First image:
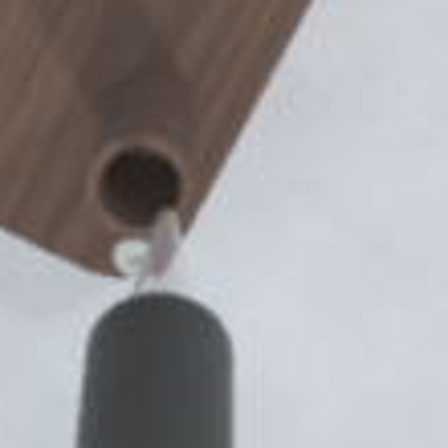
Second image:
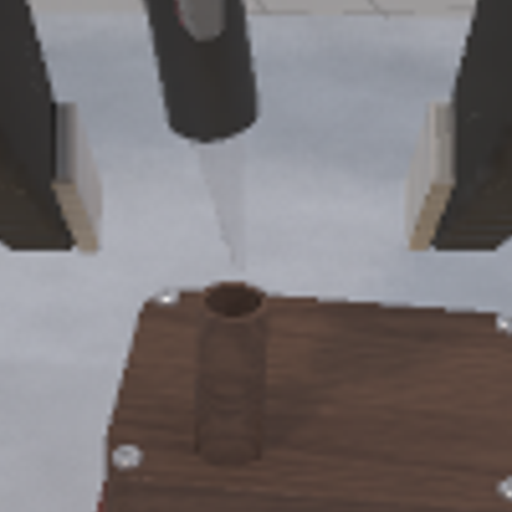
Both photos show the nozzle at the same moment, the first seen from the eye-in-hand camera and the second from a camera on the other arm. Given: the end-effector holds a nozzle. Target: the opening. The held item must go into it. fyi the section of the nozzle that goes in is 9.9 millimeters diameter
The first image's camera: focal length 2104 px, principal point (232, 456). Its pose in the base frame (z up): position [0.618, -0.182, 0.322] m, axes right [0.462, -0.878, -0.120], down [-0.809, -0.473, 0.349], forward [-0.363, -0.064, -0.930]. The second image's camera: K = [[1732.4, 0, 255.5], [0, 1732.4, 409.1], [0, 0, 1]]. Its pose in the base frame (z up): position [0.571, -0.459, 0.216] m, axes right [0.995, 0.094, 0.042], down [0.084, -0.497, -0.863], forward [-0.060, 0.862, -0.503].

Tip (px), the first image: (167, 216)
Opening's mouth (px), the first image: (140, 188)
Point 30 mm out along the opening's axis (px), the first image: (127, 267)
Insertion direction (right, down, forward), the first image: [0.00, -0.41, 0.91]
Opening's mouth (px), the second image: (232, 301)
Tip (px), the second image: (238, 266)
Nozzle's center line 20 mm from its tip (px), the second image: (223, 174)
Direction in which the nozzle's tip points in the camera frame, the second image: [0.13, 0.74, 0.66]
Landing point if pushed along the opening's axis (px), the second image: (237, 312)
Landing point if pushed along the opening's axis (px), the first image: (169, 192)
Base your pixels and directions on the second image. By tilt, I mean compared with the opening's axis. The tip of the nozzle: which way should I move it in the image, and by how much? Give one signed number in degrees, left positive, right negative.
9°
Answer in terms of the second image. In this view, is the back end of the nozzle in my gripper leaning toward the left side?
Yes
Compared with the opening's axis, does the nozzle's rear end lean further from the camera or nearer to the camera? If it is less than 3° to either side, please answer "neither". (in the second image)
Nearer
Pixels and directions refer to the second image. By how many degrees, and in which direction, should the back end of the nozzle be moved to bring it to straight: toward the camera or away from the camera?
4°, away from the camera
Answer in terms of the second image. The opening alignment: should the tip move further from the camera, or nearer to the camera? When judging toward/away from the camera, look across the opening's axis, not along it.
Further
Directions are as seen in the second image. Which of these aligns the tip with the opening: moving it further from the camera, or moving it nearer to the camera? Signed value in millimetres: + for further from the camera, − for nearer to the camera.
3.6
